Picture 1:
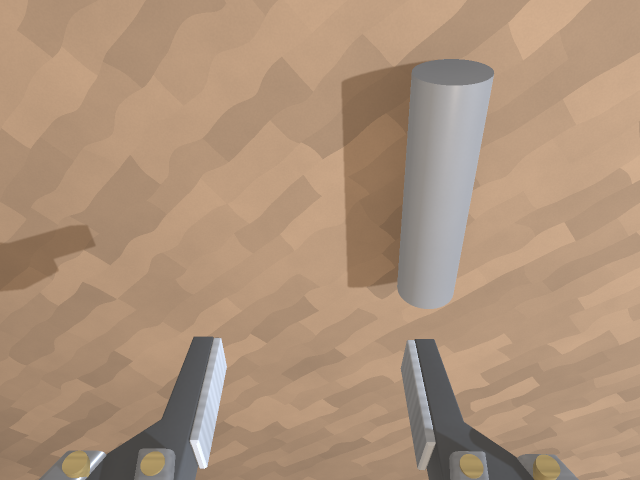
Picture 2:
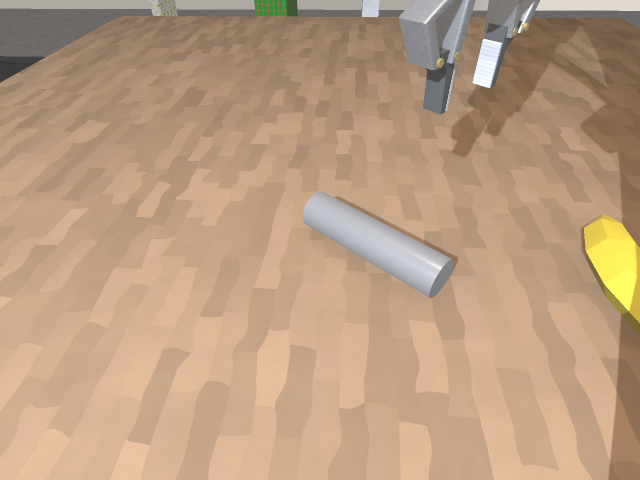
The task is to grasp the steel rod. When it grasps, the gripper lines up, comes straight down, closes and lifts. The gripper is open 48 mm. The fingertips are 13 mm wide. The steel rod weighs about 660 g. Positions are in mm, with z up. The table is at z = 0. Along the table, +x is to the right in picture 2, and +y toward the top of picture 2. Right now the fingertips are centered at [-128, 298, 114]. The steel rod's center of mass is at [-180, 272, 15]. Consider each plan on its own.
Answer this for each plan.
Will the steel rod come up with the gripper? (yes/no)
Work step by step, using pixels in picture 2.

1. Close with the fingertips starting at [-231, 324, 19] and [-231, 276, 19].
Open fingertips: [305, 195] and [304, 232]
Their height above the table: 19 mm
Way in: clear.
The fingers overlap it by 10 mm from their tips.
They meet a corner or a slope.
That's too steep for friction to hold.
Answer: no

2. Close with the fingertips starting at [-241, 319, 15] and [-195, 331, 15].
Open fingertips: [293, 203] and [348, 194]
Their height above the table: 15 mm
Way in: clear.
The fingers overlap it by 10 mm from their tips.
They only catch its edge, so the first finger pushes it aside.
Answer: no
